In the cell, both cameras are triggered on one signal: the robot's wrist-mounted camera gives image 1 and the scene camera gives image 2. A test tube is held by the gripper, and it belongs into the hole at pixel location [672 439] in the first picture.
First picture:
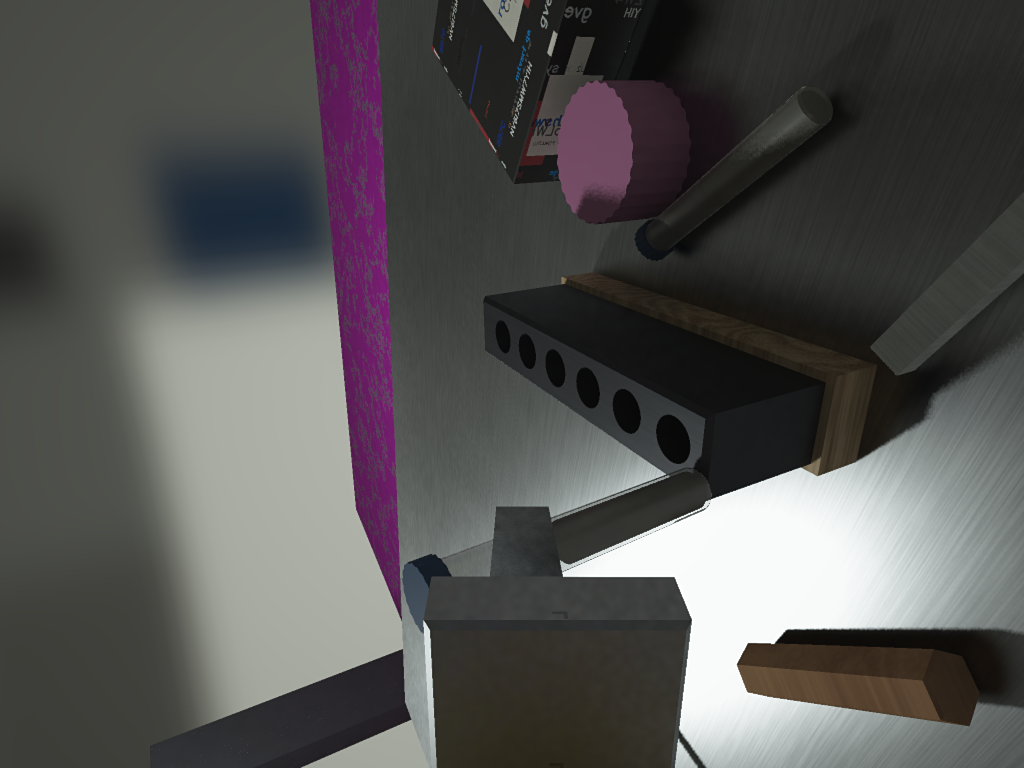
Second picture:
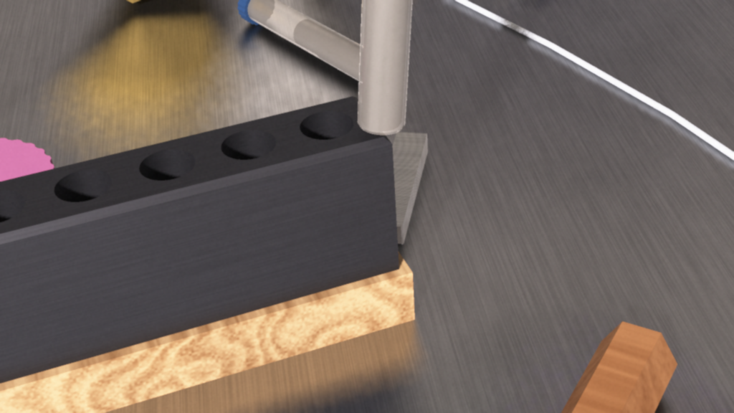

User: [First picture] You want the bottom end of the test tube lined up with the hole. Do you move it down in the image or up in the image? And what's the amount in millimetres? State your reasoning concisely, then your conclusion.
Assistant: Tip at (694, 488), hole at (672, 439)
Gap along the axis ≈ 1.9 mm
Pushed straight in, it lands at (699, 487)
Its miss has a component of 53.8 px down in the image
Scale that way ≈ 3.38 px/mm
Offset = 53.8 / 3.38 = 15.9 mm
Answer: up, 15.9 mm
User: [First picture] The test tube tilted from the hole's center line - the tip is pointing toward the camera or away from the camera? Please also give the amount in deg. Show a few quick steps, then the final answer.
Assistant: Tip at (694, 488)
50 mm back along its center line: (562, 542)
If it were straight, that would be at (548, 539)
The difference has a component of 10.8 px toward the camera
At about 1.61 px/mm, that's 10.8 / 1.61 = 6.7 mm
Its tail end leans asin(6.7 / 50) = 8° that way, so its tip points away from the camera
Answer: away, 8 deg
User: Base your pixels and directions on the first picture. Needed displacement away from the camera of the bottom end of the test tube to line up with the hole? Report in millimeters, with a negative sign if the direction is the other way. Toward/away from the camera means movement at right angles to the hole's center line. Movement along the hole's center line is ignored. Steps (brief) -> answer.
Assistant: The first picture: tip at (694, 488), hole at (672, 439)
The second picture: tip at (381, 125), hole at (326, 125)
Let g be the gap along the axis, d the offset away from the first picture's camera, and s the offset downward in the first picture
s ≈ 15.9 mm
In the first picture it looks -1.4 mm out along the axis: 0.8 g + 0.6 d - 0.03 s = -1.4
In the second picture it looks -1.5 mm out along the axis: 0.85 g - 0.42 d - 0.31 s = -1.5
Solving: g = 2.0 mm, d = -4.2 mm
Answer: 4.2
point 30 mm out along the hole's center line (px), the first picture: (591, 463)
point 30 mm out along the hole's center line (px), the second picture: (318, 31)
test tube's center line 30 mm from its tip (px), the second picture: (386, 25)
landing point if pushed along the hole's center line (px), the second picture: (381, 131)
